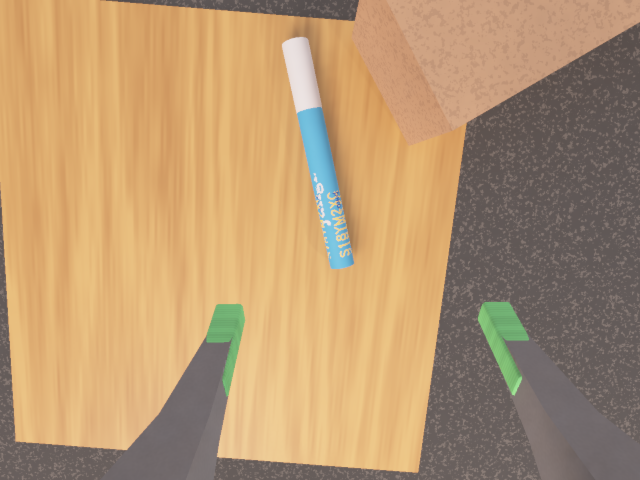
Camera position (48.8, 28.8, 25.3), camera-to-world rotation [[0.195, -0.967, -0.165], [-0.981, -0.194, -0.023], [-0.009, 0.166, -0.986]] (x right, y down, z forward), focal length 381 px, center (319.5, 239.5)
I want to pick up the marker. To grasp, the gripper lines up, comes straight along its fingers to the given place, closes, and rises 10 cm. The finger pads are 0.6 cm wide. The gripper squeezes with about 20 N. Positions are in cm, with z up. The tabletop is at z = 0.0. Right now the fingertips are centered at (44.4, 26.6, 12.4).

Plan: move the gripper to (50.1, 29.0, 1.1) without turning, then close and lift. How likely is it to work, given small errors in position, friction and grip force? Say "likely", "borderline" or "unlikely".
borderline

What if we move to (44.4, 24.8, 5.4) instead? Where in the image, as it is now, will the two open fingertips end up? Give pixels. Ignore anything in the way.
(303, 272) and (458, 271)

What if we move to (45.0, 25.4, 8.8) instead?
(288, 276) and (475, 275)

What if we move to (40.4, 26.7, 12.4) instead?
(224, 412) and (448, 411)

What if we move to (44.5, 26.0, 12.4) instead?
(259, 314) and (494, 312)

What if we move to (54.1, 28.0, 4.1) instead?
(281, 79) and (438, 77)

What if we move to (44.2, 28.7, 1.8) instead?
(245, 249) and (377, 248)

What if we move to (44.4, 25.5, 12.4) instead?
(274, 318) and (509, 316)
